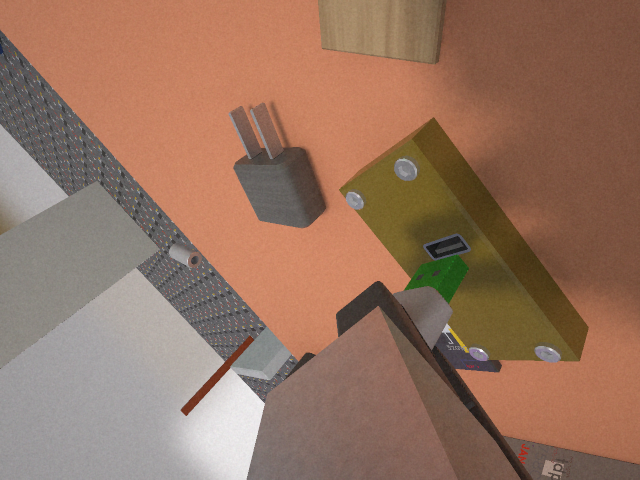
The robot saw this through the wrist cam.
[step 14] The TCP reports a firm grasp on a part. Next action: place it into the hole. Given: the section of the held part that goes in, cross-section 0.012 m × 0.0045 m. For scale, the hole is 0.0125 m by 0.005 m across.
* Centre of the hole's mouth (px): [445, 247]
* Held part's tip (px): [444, 265]
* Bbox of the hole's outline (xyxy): [425, 235, 468, 258]
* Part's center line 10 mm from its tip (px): [425, 295]
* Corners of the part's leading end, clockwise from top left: [420, 264], [458, 253], [470, 268], [431, 276]
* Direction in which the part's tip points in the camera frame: [0.59, -0.63, 0.51]
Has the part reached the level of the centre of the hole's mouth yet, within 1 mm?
No
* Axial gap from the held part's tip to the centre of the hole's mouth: 16 mm
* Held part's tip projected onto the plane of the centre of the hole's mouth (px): [469, 226]
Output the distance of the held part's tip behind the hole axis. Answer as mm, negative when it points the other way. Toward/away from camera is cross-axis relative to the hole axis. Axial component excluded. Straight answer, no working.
-12
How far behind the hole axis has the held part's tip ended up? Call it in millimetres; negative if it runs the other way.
-12
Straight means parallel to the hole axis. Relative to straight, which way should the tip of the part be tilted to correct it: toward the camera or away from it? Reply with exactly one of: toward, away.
away
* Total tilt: 2°
